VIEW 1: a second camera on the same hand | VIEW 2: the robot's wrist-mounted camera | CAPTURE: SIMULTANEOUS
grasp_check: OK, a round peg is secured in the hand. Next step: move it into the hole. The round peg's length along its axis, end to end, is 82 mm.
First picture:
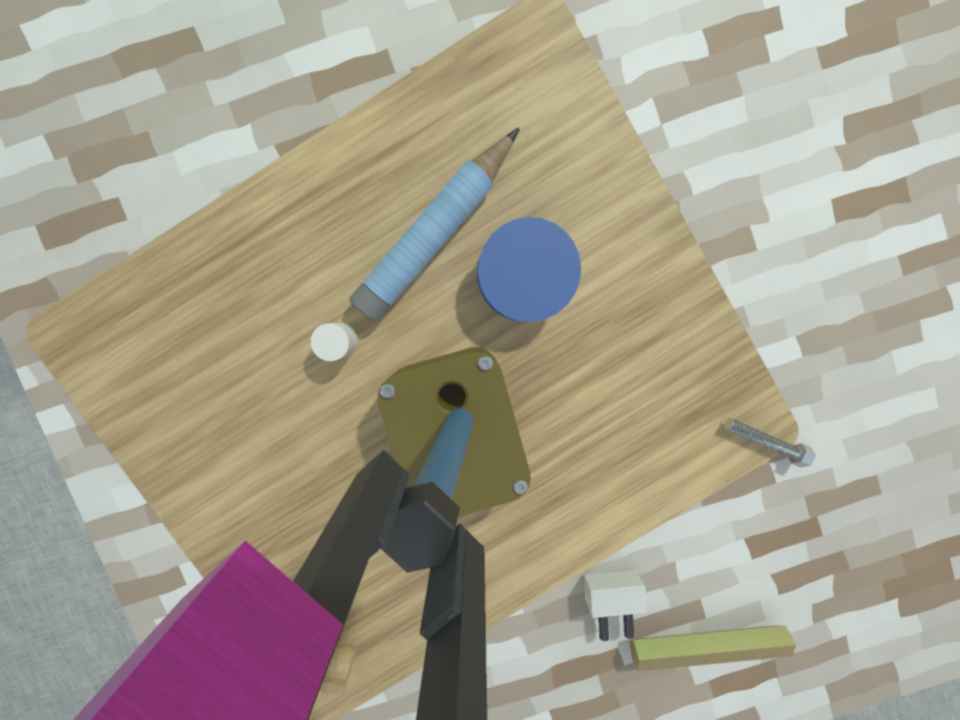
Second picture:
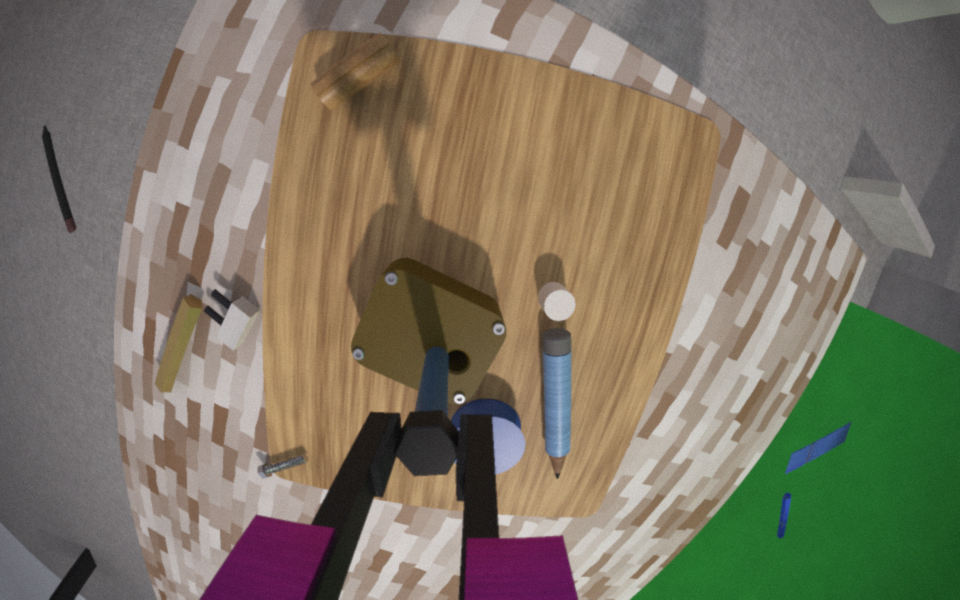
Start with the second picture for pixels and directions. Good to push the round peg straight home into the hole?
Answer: No. Swing the round peg's back end 7° away from the viewer, pivoting on its tip. Move the round peg 9.1 mm to the right and 3.0 mm away from the viewer. Then push it straight in.
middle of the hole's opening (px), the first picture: [451, 397]
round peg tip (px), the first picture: [460, 421]
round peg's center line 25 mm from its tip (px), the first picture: [451, 443]
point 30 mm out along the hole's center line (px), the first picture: [448, 414]
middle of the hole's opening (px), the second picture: [456, 362]
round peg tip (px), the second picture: [436, 357]
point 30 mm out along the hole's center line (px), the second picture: [456, 394]
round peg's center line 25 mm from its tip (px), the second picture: [434, 377]
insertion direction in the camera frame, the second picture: [-0.06, -0.29, 0.96]
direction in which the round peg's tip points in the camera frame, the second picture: [-0.07, -0.17, 0.98]
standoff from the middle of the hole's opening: 2.7 mm
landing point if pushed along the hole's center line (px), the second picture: [437, 355]
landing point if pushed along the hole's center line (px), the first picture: [460, 419]
